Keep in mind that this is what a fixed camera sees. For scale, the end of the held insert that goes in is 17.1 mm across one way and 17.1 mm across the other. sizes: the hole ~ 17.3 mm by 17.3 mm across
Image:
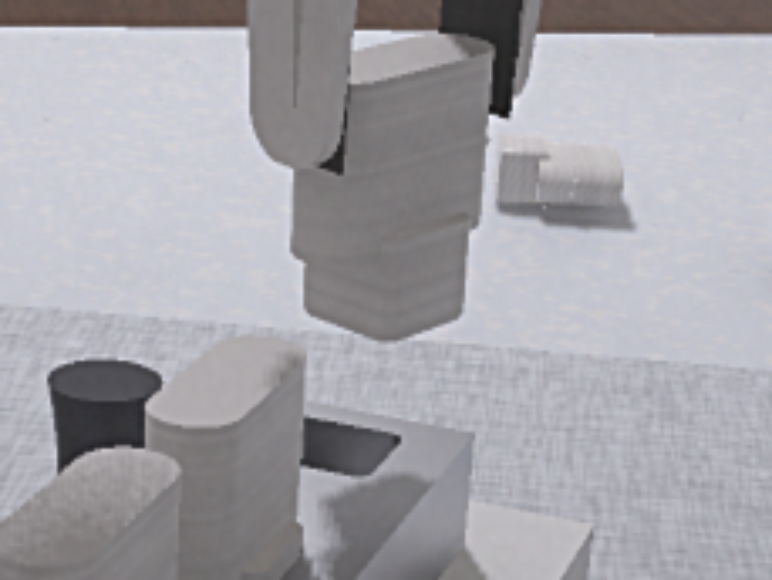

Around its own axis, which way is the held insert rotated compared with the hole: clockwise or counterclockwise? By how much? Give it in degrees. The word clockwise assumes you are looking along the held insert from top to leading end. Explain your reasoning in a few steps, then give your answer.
Across its leading end, its midline runs from (339, 298) to (427, 330)
Matched to the hole, that would run from (327, 304) to (439, 323)
So it's rolled about 24° clockwise
Final answer: 24 deg clockwise

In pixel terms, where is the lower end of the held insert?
(382, 314)

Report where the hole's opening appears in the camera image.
(329, 445)

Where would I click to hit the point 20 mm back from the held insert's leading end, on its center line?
(390, 172)

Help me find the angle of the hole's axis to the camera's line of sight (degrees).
67

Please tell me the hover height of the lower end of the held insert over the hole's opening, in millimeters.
20.0

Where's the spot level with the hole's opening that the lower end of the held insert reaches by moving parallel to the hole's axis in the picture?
(372, 448)
